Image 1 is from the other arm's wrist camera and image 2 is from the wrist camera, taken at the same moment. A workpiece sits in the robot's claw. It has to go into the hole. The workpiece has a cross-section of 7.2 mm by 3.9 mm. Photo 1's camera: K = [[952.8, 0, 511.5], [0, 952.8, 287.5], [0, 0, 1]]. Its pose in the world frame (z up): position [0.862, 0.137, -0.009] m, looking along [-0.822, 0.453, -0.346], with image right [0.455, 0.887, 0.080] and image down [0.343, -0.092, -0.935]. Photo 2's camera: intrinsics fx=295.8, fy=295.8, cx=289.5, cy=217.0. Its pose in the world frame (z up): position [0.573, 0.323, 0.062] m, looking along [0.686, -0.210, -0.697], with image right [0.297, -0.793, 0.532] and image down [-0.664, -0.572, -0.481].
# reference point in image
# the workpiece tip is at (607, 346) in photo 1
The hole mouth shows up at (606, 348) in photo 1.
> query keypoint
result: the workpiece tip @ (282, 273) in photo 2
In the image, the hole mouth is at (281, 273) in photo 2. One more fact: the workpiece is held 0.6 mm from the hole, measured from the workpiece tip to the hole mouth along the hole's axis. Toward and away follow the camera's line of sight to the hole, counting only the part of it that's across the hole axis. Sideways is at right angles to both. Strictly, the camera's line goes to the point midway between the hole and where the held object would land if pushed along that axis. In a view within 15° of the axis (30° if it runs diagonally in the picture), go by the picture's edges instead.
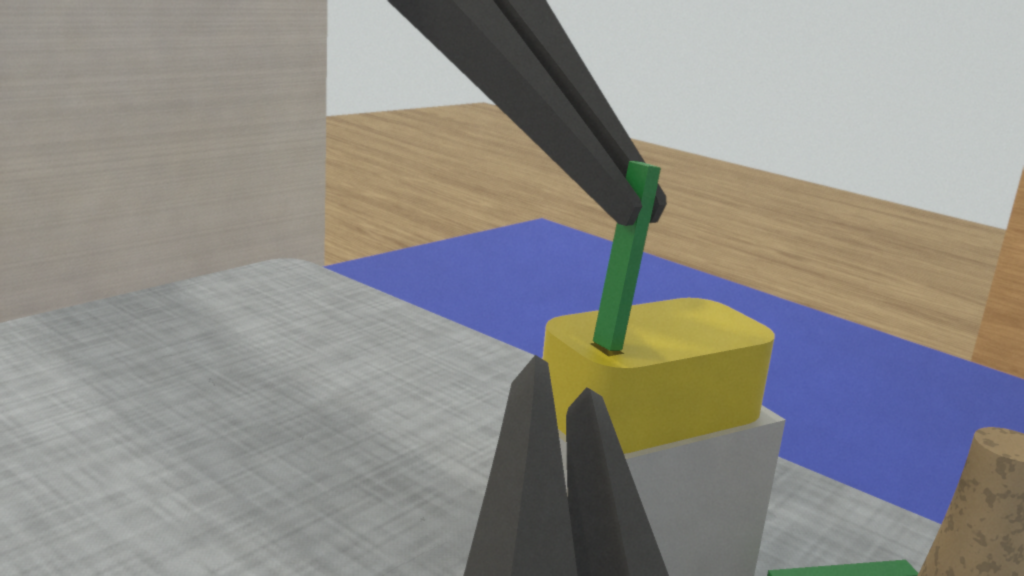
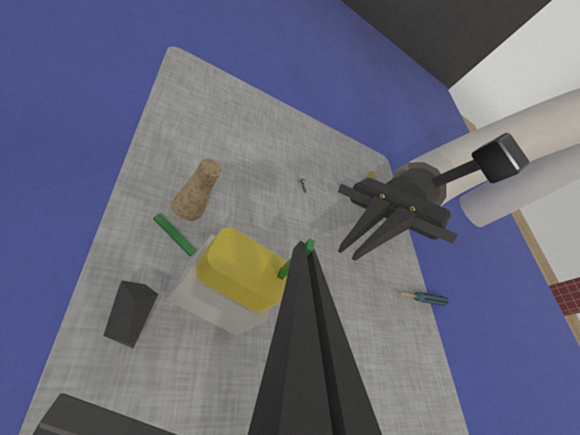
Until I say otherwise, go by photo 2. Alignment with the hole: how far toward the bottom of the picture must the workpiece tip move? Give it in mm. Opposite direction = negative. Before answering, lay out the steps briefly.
Tip at (282, 273), hole at (281, 273)
Gap along the axis ≈ 0.6 mm
Pushed straight in, it lands at (281, 273)
Its miss has a component of 0.0 px toward the top of the picture
Scale that way ≈ 1.47 px/mm
Offset = 0.0 / 1.47 = 0.0 mm
Answer: 0.0
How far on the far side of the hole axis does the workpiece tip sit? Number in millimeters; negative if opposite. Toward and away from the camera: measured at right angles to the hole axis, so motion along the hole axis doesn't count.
0.0
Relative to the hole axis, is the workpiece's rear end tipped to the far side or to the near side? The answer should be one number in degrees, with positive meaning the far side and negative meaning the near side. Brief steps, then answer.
If it were straight, the workpiece would be seen about 38° from end-on
It's seen about 31° from end-on
Its rear end leans 38 - 31 = 7° to the near side, so its tip points to the far side
Answer: -7
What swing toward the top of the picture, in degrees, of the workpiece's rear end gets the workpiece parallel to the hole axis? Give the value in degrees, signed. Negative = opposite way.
-5
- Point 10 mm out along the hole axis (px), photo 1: (611, 310)
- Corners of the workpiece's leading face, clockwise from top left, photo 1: (592, 341), (604, 341), (622, 351), (609, 351)
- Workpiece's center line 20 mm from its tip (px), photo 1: (623, 267)
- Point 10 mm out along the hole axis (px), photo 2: (289, 268)
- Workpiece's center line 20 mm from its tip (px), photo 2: (293, 261)
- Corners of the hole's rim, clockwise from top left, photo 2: (280, 267), (286, 270), (282, 280), (277, 276)
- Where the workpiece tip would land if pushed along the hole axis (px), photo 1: (606, 348)
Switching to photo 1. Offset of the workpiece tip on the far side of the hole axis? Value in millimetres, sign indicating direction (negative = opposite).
0.0
